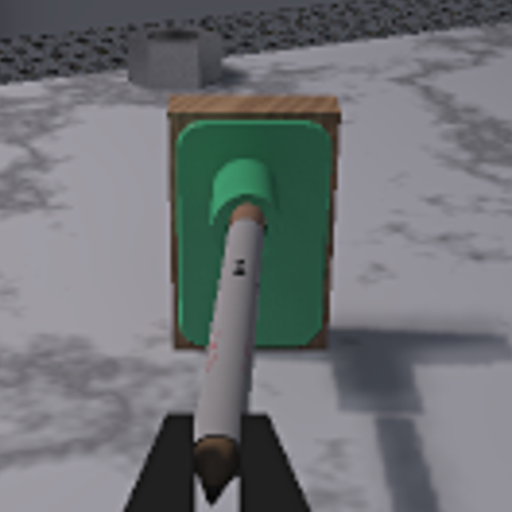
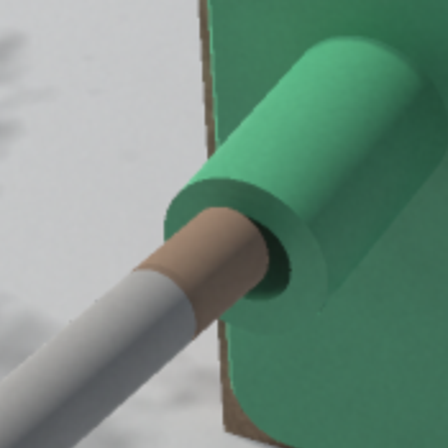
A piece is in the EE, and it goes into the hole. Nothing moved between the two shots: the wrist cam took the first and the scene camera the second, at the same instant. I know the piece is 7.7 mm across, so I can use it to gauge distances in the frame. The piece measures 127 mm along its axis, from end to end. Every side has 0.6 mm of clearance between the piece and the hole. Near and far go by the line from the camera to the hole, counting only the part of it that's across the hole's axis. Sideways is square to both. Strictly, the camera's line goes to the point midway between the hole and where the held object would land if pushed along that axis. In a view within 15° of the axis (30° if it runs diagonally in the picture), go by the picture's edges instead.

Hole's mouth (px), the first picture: [247, 228]
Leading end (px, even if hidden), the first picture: [248, 219]
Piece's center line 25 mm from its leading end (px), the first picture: [243, 253]
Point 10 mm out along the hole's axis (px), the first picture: [248, 245]
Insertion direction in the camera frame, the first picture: [0.00, -0.54, 0.84]
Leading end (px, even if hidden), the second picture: [235, 242]
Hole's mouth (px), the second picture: [244, 257]
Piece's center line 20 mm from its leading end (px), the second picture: [108, 352]
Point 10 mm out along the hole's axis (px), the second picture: [190, 320]
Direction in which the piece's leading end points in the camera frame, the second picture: [0.53, -0.38, 0.76]
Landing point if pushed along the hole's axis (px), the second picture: [244, 231]
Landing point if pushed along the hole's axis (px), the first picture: [247, 217]
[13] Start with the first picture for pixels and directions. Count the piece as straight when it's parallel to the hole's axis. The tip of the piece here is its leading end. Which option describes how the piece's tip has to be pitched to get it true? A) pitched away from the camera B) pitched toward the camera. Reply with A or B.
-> B
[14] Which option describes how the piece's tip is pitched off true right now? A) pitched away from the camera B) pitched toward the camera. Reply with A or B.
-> A
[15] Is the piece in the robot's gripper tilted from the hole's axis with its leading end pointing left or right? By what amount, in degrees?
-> 3° right
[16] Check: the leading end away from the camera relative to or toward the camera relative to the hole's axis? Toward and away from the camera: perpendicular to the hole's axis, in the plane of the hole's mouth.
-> Toward
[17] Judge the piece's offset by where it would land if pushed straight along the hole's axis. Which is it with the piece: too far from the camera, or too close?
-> Too close to the camera, 2.7 mm.
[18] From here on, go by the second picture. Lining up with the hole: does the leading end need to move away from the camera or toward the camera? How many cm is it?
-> 0.23 cm away
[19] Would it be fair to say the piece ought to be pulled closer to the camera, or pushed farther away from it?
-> pushed
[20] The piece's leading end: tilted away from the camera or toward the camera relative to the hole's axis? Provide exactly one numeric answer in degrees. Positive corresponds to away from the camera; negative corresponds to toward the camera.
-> 2
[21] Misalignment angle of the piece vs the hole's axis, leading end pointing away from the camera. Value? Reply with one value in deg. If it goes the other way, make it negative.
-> 2
